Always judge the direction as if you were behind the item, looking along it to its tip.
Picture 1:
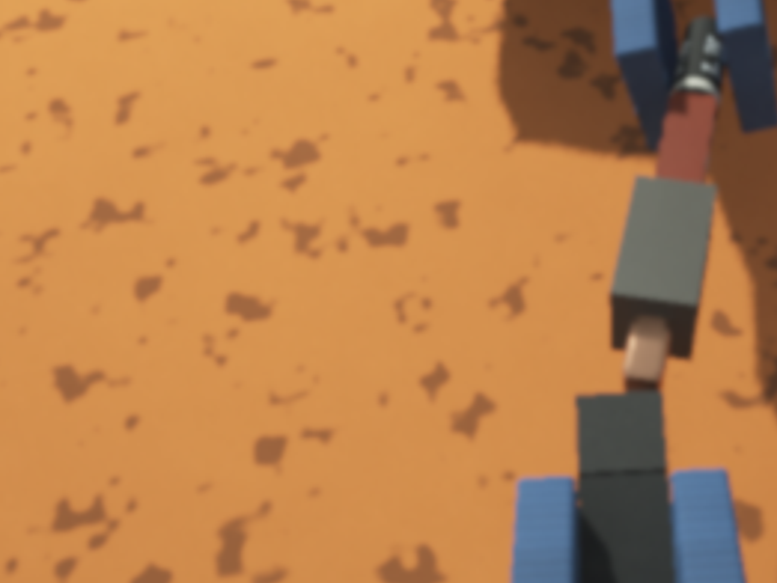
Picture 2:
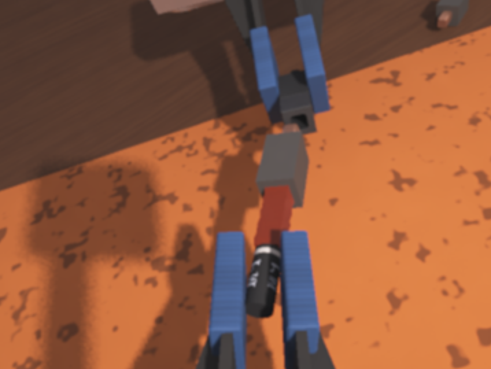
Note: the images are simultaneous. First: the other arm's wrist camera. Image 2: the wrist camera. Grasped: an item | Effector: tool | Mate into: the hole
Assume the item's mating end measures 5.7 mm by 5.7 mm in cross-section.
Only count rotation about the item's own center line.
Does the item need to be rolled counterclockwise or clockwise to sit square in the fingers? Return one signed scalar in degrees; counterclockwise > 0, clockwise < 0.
-16
